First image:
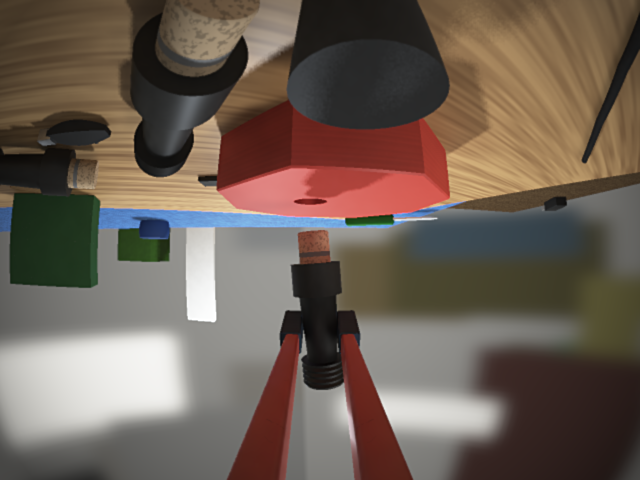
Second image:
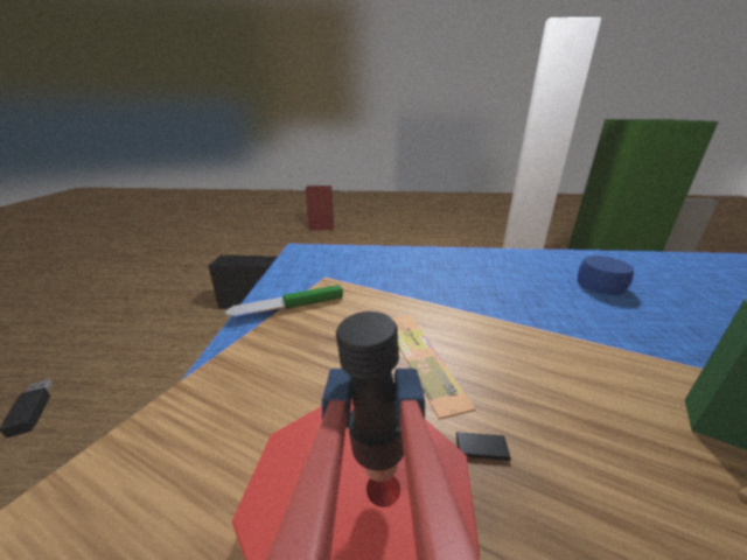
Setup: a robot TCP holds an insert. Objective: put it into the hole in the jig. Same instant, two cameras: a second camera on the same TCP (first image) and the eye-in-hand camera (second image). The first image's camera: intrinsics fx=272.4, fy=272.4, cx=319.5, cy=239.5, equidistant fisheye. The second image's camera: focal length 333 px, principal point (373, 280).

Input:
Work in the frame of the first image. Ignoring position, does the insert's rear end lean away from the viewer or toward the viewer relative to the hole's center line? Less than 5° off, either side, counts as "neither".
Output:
neither

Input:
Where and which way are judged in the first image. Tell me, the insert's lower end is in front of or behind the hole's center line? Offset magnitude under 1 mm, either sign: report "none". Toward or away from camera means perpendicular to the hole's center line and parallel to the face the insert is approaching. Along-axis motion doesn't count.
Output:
Behind

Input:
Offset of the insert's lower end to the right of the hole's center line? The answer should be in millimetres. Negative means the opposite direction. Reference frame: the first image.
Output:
1.2

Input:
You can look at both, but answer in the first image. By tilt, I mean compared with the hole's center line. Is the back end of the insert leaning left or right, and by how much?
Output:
Right, 4.4°

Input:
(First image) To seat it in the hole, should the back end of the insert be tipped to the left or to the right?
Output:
left
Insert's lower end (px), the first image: (312, 231)
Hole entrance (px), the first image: (310, 201)
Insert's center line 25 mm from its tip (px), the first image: (316, 282)
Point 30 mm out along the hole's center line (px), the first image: (310, 262)
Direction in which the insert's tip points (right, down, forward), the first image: [-0.08, -1.00, 0.06]
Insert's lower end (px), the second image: (381, 466)
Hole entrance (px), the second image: (383, 488)
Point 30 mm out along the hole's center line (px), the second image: (384, 448)
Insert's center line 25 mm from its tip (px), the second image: (377, 429)
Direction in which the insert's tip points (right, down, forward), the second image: [0.08, 0.88, 0.46]
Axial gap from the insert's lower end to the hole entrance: 14.9 mm
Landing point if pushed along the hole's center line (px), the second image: (380, 485)
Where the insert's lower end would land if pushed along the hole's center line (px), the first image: (312, 202)
